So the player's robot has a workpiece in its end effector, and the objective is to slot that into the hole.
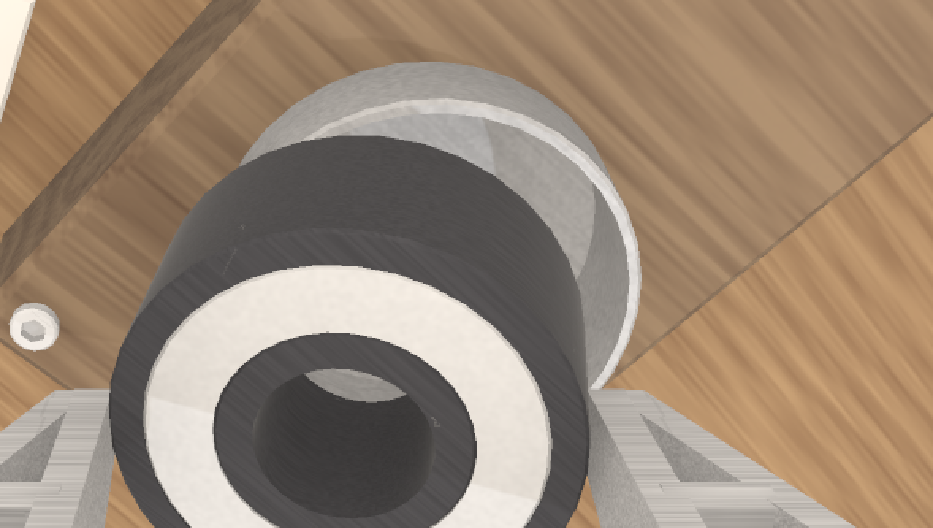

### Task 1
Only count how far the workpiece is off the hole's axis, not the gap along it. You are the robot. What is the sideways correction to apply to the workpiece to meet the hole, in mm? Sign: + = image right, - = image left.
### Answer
+6.4 mm
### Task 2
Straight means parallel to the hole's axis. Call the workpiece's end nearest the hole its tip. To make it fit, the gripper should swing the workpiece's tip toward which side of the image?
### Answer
Left
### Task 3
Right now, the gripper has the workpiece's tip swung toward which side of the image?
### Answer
Right
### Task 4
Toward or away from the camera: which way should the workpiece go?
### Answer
Away from the camera
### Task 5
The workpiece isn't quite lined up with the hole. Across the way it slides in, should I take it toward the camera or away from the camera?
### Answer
away
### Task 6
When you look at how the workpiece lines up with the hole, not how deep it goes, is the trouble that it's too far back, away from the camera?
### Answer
No
